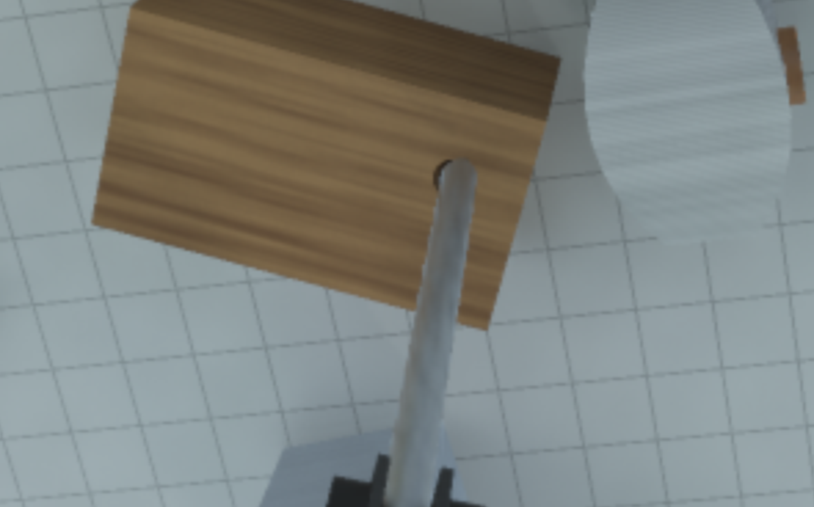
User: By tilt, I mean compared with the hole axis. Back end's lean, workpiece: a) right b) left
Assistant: a

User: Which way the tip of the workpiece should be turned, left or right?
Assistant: It should be turned to the right.

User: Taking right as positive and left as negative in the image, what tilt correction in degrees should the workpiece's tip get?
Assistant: 5°

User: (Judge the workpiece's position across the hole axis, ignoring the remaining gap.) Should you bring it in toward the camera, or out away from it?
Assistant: Out away from it

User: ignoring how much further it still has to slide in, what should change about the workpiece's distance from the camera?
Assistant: make it farther

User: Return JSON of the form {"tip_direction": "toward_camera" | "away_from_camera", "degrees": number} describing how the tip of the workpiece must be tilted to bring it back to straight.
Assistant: {"tip_direction": "away_from_camera", "degrees": 4}

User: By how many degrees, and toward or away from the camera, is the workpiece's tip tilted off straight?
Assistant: 4 degrees, toward the camera.

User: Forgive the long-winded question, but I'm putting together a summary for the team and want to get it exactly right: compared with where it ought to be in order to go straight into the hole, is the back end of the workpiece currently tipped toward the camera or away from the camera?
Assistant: Away
